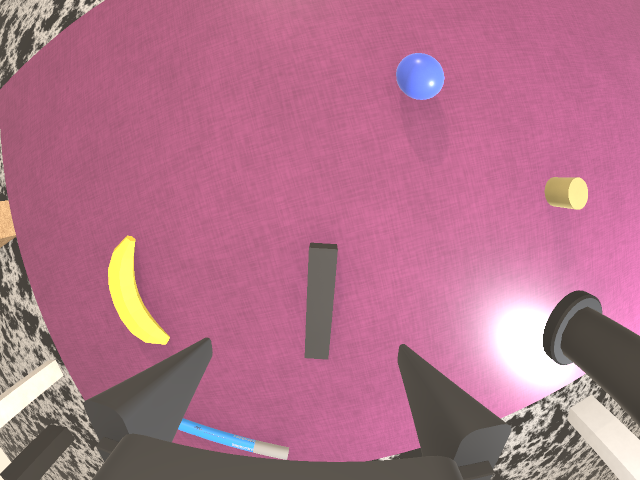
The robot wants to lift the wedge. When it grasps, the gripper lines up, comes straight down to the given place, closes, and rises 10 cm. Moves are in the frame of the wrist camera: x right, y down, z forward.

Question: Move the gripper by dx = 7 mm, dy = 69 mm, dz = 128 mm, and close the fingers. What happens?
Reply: The fingers miss it, and close on air.

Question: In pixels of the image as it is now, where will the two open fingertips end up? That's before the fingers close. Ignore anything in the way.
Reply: [268, 369] and [368, 371]

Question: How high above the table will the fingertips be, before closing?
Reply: 11 mm

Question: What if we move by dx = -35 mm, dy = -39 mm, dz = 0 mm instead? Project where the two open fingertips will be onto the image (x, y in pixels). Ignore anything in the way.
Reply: [148, 270] and [328, 277]

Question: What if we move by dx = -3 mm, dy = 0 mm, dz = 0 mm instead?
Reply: [206, 346] and [392, 353]

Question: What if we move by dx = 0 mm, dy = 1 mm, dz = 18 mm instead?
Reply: [222, 337] and [390, 342]

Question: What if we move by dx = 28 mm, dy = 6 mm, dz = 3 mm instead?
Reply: [265, 357] and [445, 356]

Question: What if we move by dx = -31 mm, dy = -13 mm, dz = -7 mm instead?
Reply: [151, 321] and [337, 335]

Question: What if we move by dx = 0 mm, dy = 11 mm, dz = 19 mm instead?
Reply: [224, 353] and [389, 358]
